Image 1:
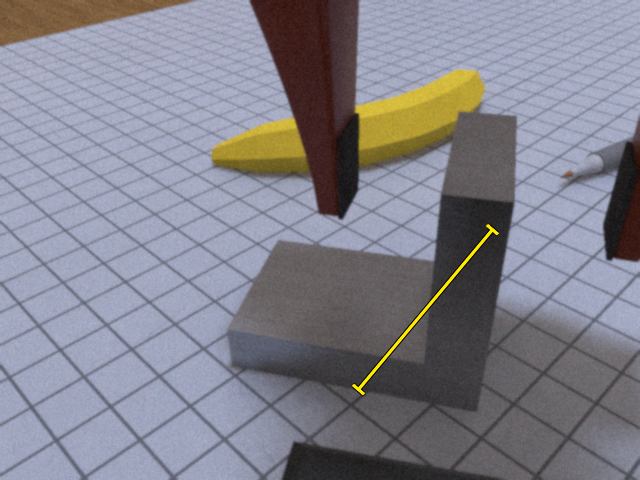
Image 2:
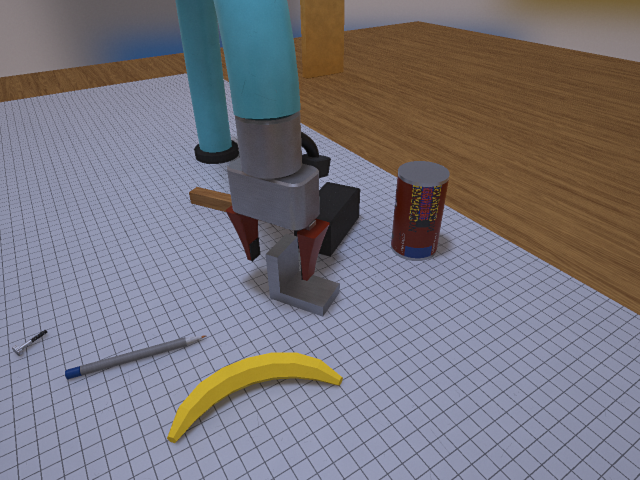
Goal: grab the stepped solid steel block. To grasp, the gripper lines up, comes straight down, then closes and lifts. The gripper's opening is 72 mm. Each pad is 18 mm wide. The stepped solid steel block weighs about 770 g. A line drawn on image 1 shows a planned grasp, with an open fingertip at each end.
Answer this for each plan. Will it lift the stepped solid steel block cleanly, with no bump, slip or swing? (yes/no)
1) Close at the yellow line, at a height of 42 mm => no
